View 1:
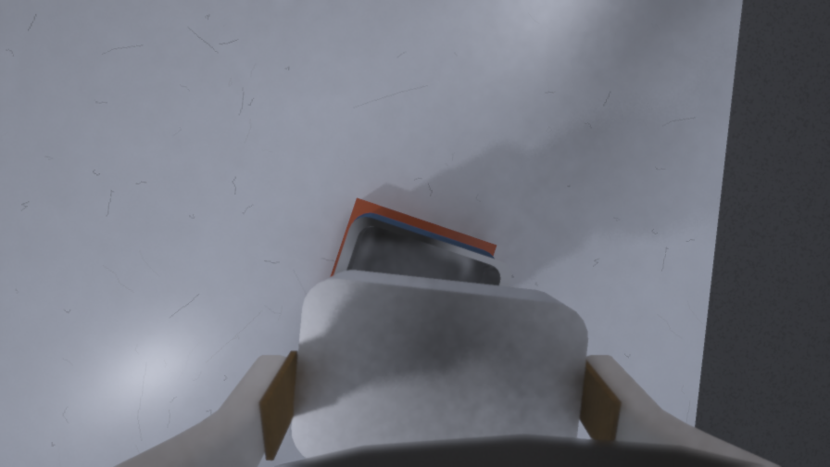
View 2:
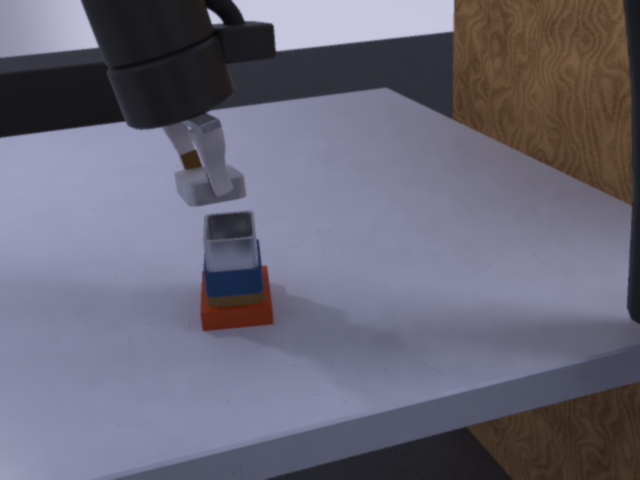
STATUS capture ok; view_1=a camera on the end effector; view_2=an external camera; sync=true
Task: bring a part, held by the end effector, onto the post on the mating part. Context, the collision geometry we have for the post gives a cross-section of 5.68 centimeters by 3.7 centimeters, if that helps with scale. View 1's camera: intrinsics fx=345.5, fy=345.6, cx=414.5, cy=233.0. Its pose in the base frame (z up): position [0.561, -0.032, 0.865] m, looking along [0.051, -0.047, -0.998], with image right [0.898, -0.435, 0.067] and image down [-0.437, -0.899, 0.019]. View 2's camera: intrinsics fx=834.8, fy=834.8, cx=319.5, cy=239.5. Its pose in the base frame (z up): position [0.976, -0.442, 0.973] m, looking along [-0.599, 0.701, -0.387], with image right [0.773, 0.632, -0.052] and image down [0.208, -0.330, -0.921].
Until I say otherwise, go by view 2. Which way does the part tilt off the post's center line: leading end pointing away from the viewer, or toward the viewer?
Toward
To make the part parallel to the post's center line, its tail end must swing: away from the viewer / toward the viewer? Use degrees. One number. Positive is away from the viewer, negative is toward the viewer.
-7
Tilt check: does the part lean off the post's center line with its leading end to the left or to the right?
Right
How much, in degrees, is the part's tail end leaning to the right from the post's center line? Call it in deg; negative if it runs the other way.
-2
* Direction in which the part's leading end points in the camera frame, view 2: [0.11, 0.95, 0.28]
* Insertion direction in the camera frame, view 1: [-0.07, -0.02, 1.00]
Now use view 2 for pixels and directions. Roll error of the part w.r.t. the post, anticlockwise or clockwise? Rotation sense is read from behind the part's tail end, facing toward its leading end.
Anticlockwise
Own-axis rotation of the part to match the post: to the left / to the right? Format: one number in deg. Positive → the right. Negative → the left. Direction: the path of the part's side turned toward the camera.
-13
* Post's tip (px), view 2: (229, 225)
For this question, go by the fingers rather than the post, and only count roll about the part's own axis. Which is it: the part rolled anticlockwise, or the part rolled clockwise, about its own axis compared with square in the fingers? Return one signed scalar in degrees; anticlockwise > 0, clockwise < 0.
-6
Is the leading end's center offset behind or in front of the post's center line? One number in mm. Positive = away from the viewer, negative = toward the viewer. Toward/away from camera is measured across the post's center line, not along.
-5
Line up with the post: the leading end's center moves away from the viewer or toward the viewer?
Away
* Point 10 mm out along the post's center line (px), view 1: (421, 298)
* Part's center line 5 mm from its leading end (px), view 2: (209, 187)
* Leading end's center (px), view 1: (435, 358)
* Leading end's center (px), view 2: (211, 194)
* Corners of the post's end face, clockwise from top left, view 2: (204, 214), (253, 209), (256, 238), (202, 242)
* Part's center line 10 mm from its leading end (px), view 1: (435, 375)
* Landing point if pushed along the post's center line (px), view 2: (214, 229)
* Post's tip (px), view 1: (419, 292)
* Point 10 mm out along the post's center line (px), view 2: (227, 212)
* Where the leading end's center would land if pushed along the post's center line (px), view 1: (425, 327)
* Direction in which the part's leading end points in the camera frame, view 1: [0.06, -0.02, 1.00]
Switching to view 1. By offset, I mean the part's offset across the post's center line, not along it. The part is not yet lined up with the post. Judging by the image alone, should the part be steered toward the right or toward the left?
Toward the left
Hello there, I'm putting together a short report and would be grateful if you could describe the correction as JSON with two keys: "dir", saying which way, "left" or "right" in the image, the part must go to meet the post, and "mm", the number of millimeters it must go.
{"dir": "left", "mm": 2}
